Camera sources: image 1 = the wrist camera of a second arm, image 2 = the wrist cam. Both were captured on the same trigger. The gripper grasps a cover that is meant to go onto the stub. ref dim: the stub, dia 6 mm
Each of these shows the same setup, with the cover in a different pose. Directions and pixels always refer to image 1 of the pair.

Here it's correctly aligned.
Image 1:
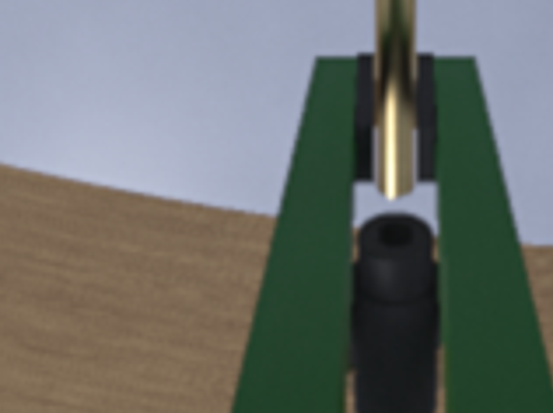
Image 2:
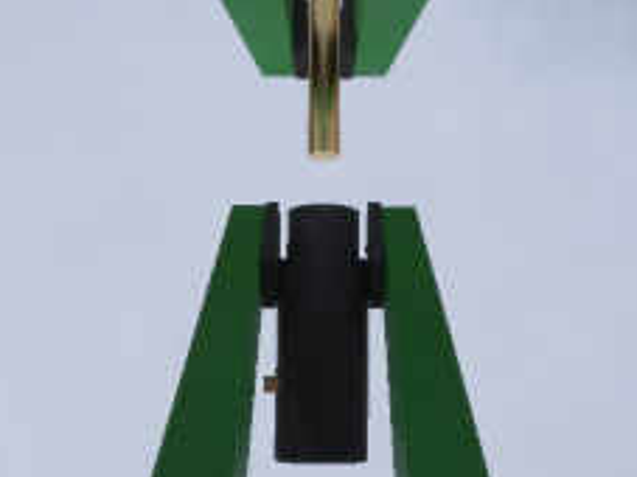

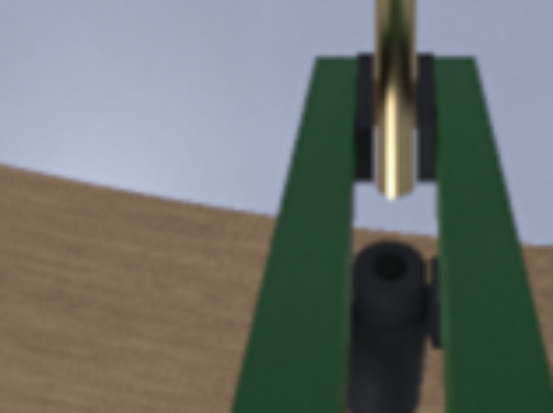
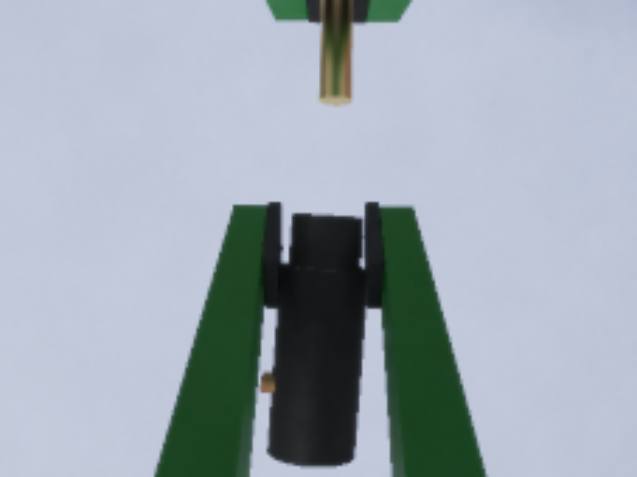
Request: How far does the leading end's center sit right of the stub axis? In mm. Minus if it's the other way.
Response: -1
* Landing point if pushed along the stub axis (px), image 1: (389, 174)

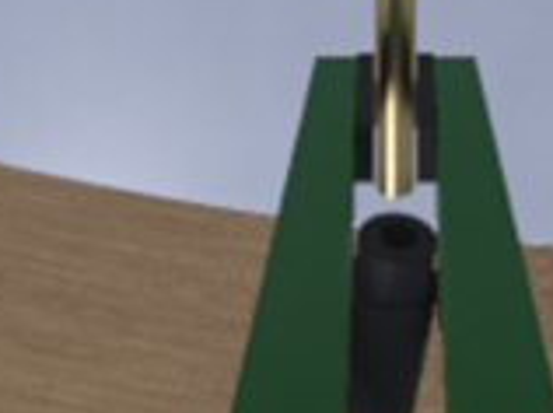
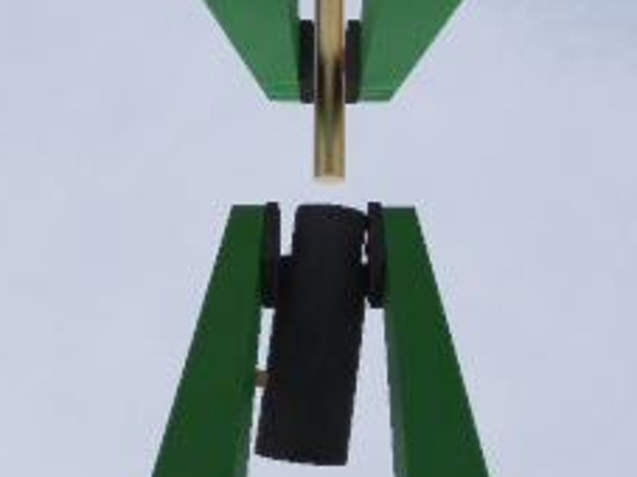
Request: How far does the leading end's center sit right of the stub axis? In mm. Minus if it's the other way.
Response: 0
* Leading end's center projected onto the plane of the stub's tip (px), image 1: (398, 202)

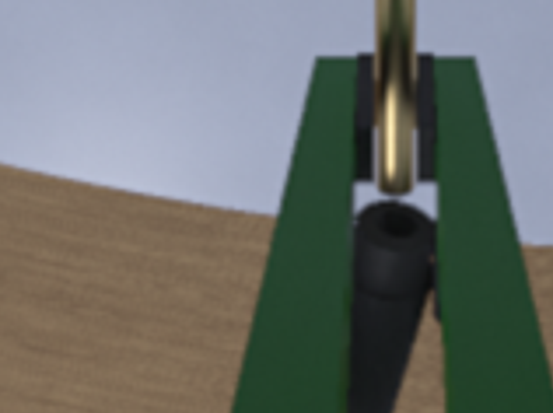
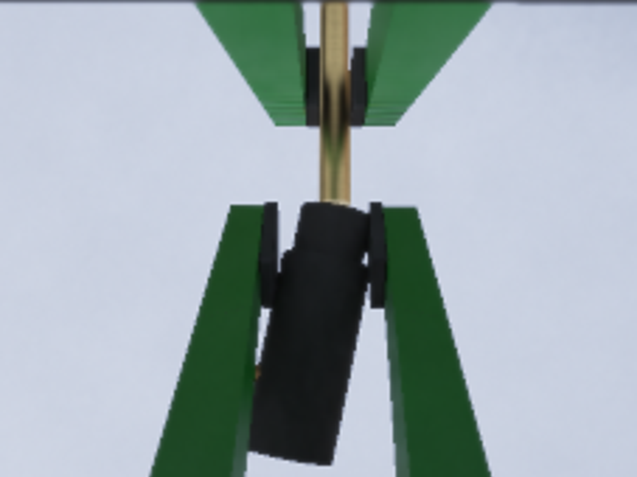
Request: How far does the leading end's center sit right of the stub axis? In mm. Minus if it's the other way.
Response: 0
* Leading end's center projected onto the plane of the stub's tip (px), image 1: (397, 210)

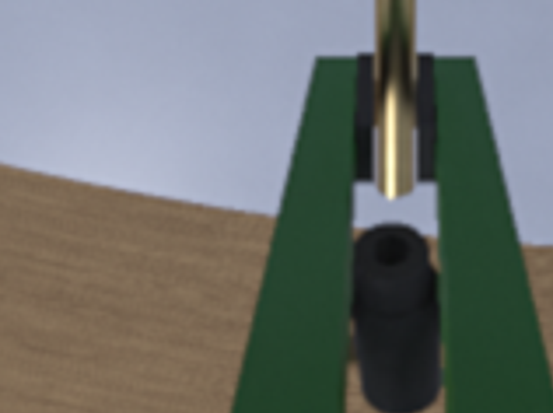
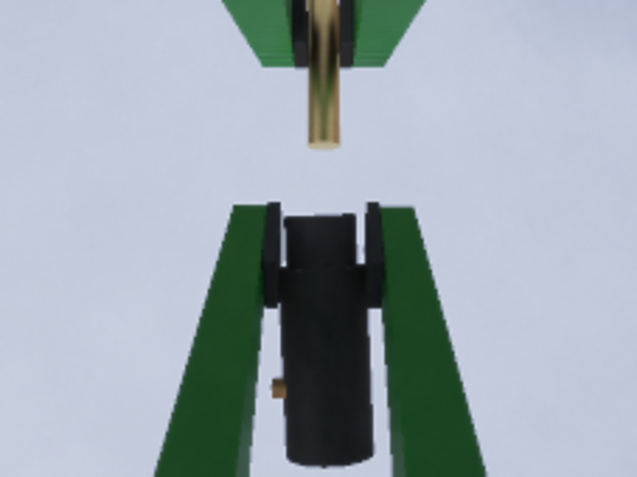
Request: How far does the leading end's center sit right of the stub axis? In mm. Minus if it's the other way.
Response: -1
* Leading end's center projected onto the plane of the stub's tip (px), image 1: (390, 189)
